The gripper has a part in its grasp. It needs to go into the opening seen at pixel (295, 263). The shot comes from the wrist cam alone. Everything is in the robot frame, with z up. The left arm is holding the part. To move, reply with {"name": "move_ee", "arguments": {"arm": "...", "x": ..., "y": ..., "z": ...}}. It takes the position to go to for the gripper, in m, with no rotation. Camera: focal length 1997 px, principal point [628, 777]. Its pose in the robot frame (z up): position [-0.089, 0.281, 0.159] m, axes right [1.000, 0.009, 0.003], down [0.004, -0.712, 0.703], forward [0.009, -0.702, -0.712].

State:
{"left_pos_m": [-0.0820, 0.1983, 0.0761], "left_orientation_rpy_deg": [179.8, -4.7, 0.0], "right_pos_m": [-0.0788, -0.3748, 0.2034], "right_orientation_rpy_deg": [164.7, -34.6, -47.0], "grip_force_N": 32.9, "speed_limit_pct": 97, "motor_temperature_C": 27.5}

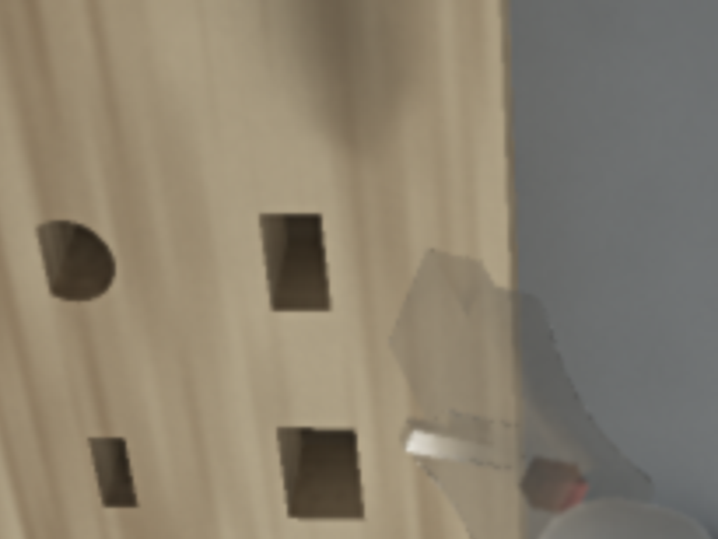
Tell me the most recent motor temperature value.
27.5 C

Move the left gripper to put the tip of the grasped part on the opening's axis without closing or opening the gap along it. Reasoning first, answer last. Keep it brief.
Now at [-0.0820, 0.1983, 0.0761]
Move by [-0.0123, -0.0041, 0.0000]
x: -0.0820 - 0.0123 = -0.0943
y: 0.1983 - 0.0041 = 0.1942
z: 0.0761 + 0.0000 = 0.0761
=> {"name": "move_ee", "arguments": {"arm": "left", "x": -0.0943, "y": 0.1942, "z": 0.0761}}
